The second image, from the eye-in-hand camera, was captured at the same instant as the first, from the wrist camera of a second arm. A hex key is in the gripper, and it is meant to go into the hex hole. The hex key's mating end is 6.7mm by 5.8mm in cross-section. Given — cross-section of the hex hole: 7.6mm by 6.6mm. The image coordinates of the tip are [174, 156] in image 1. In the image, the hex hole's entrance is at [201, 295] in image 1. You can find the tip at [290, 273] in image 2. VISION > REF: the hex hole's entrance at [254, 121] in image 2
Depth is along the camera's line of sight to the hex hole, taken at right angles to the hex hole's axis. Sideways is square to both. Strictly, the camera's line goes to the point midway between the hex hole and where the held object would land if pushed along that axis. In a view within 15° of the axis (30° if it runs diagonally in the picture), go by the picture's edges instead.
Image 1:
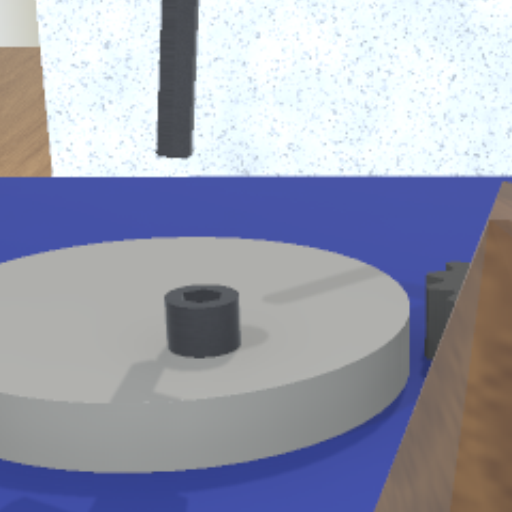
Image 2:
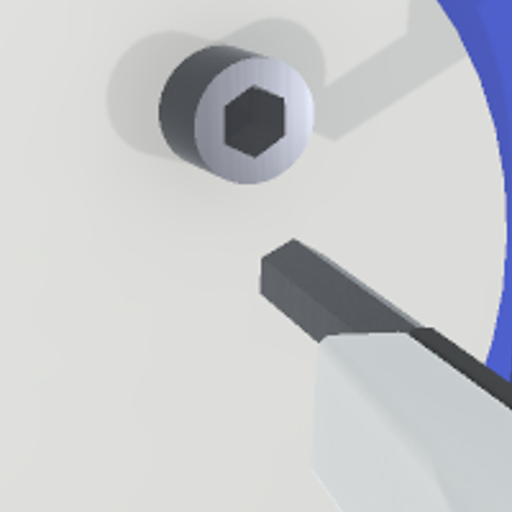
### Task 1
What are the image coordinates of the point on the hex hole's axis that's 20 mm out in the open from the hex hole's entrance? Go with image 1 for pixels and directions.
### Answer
[195, 182]
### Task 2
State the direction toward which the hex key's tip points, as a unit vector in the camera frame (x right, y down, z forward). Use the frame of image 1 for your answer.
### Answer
[-0.07, 0.96, 0.28]
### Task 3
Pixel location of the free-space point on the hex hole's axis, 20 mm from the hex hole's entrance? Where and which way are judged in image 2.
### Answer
[351, 158]
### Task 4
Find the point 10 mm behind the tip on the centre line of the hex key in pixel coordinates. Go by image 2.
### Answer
[327, 301]
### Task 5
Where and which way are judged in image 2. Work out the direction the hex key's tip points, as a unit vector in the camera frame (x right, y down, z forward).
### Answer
[-0.05, -0.29, 0.96]
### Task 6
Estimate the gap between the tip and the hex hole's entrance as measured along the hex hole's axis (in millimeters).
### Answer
22
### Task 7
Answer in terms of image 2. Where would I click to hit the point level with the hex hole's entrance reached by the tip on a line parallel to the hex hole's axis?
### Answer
[191, 221]
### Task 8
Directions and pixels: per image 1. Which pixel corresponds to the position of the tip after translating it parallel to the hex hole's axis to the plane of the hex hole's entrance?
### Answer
[181, 277]
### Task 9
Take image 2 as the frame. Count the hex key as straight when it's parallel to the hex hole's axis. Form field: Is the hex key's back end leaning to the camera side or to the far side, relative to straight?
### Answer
The back end leans 7.8° to the camera side.
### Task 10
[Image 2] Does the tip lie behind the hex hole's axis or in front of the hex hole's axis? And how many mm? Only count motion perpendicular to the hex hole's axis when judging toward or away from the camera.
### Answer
1 mm in front
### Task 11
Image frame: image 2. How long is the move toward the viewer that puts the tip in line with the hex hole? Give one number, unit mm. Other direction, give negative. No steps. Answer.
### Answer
-1
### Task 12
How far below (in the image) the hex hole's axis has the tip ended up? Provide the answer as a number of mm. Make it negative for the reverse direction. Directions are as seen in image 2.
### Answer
12
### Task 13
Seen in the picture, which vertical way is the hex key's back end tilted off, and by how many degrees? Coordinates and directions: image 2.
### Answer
Down, 3.6°
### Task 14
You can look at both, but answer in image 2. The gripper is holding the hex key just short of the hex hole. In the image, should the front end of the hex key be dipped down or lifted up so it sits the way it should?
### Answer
down
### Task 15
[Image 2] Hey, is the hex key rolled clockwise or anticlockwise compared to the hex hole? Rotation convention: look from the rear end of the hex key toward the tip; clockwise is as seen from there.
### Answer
Clockwise
